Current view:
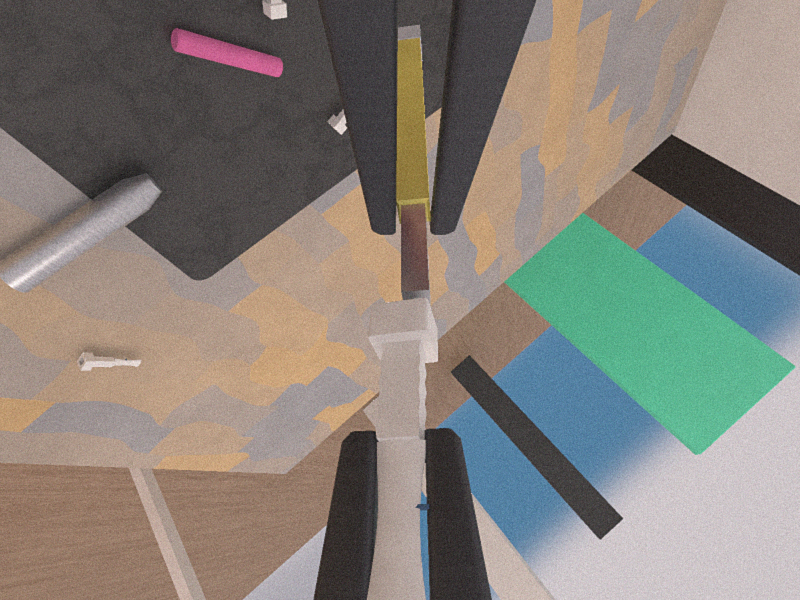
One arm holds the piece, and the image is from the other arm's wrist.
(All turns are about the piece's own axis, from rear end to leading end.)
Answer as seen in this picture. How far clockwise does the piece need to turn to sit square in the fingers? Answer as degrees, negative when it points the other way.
8

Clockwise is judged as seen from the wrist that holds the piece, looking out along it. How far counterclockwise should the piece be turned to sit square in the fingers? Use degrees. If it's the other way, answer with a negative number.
-8

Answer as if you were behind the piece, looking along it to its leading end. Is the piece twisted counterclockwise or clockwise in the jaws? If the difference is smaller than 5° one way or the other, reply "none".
counterclockwise
